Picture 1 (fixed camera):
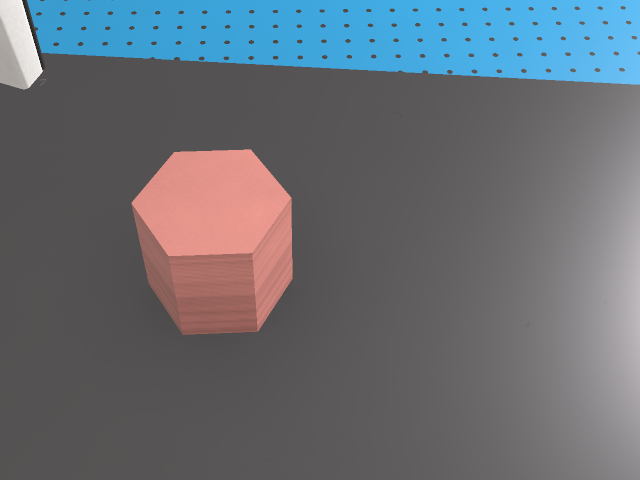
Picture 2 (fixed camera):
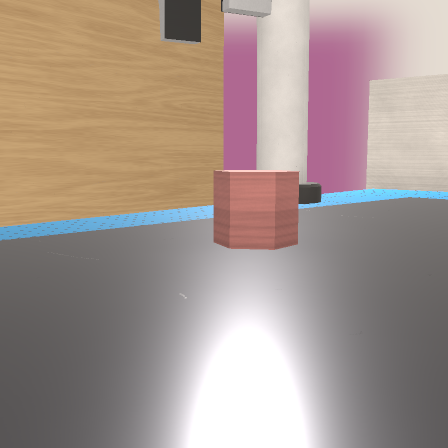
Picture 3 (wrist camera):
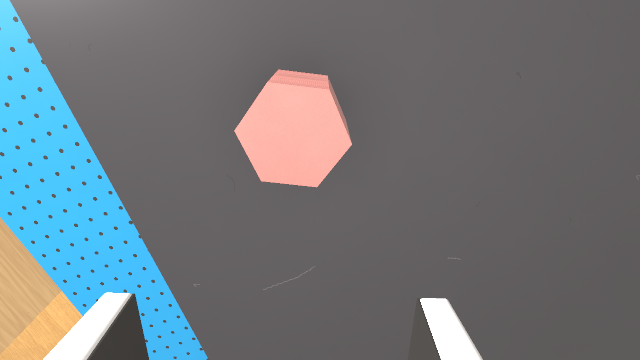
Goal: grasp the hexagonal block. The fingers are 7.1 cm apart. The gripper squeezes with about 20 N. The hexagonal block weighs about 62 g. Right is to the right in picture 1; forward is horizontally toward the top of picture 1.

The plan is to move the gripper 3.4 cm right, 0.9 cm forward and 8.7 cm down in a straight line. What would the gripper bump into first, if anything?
The hexagonal block
